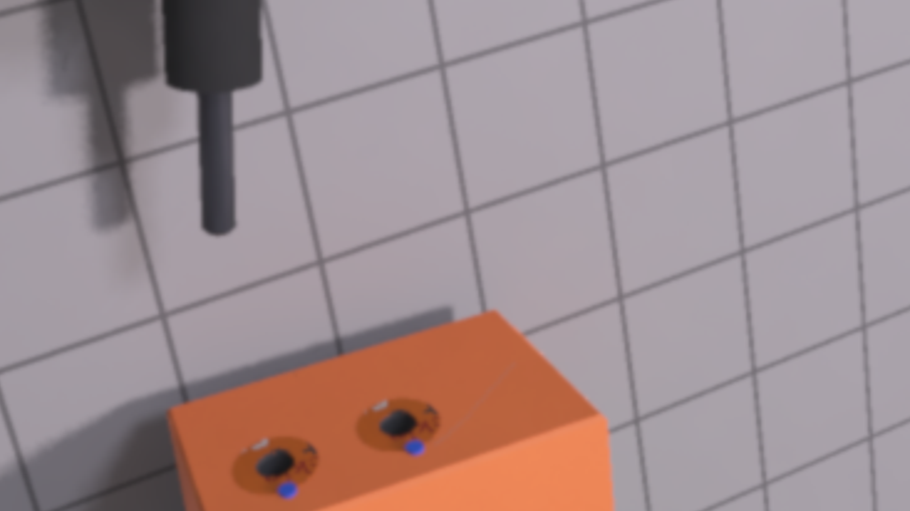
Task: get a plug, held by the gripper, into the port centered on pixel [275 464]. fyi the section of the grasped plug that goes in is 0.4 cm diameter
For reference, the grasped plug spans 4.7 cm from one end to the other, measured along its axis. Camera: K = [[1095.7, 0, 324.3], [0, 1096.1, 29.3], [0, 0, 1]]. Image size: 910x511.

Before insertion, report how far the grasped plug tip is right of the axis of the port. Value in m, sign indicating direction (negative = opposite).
-0.002
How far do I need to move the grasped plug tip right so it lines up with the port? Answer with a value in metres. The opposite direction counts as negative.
0.002
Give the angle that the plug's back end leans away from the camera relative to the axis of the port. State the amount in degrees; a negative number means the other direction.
1
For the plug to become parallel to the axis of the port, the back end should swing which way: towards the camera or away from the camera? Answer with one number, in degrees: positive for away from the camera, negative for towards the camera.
-1
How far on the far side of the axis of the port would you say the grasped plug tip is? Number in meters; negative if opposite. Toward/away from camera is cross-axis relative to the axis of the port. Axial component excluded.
0.009
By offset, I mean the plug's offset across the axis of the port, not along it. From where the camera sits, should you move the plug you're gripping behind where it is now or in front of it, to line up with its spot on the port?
In front
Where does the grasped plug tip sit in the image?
(218, 231)
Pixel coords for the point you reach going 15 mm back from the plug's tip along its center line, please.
(214, 105)
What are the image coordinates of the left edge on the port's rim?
(255, 469)
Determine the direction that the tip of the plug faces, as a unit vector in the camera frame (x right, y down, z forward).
[0.01, 0.97, 0.23]
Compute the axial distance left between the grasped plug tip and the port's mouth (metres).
0.025
